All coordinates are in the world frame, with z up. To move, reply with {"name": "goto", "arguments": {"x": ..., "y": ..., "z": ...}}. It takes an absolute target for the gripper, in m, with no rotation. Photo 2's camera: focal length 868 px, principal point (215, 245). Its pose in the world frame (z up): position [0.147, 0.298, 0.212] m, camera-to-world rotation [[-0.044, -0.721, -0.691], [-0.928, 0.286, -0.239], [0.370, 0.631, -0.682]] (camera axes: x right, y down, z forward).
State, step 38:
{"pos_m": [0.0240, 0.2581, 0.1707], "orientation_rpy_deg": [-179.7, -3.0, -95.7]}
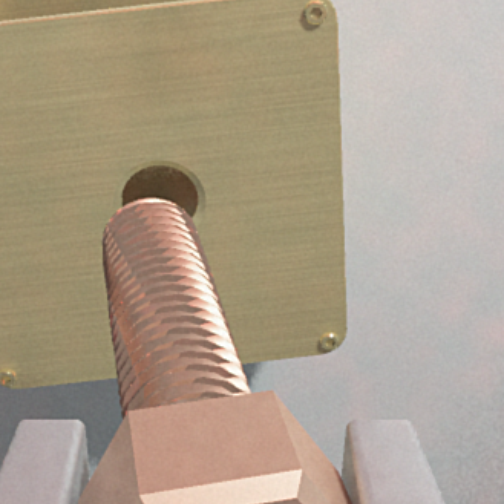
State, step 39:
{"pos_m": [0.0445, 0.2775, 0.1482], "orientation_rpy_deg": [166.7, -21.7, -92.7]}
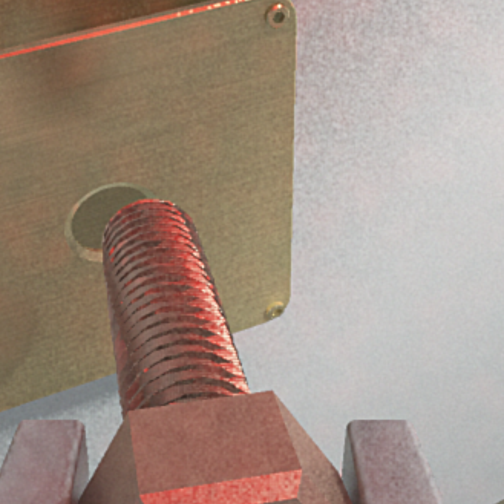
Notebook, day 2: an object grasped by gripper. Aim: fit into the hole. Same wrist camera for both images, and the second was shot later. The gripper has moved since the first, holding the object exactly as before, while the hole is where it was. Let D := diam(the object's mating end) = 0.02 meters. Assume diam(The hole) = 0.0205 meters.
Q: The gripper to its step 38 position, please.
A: {"name": "goto", "arguments": {"x": 0.0240, "y": 0.2581, "z": 0.1707}}
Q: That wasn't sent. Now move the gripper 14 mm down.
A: {"name": "goto", "arguments": {"x": 0.0445, "y": 0.2775, "z": 0.1342}}
